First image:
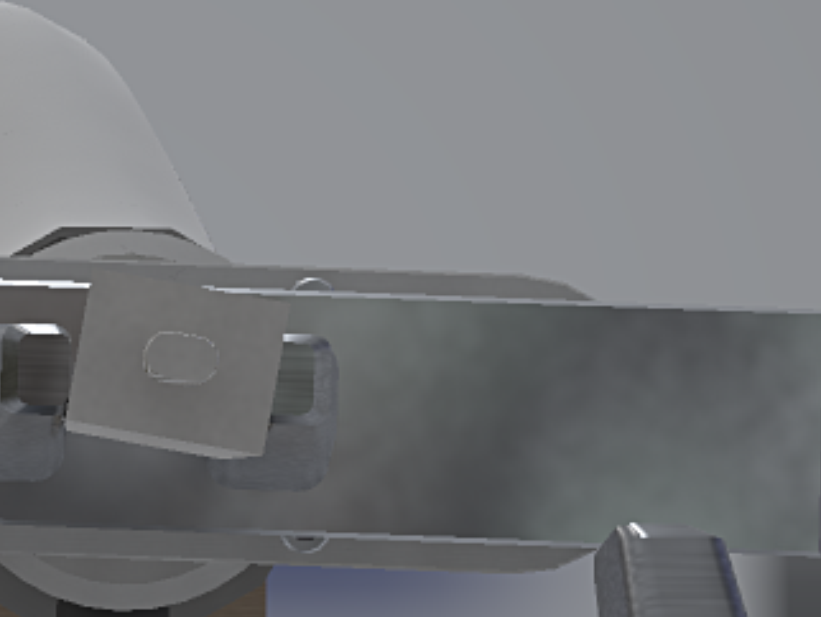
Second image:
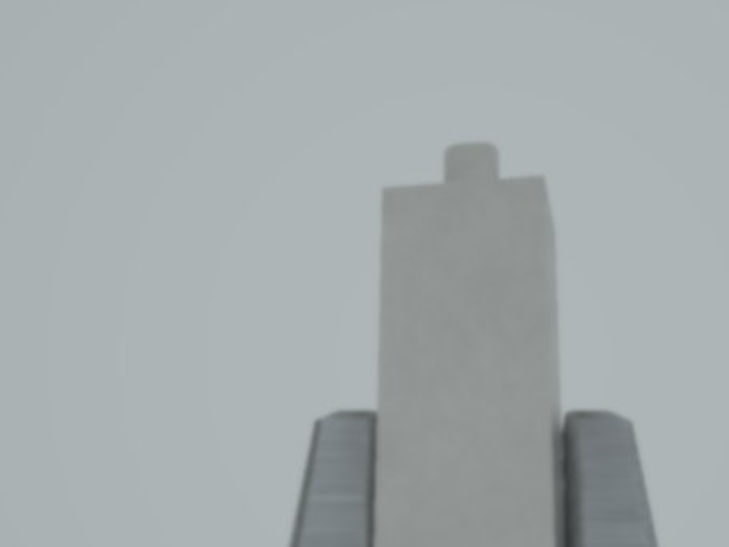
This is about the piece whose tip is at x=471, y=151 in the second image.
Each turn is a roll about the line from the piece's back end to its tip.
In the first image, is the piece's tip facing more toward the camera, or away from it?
toward

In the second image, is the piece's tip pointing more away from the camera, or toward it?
away

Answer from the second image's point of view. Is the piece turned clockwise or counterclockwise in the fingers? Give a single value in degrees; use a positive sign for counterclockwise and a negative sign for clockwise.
8
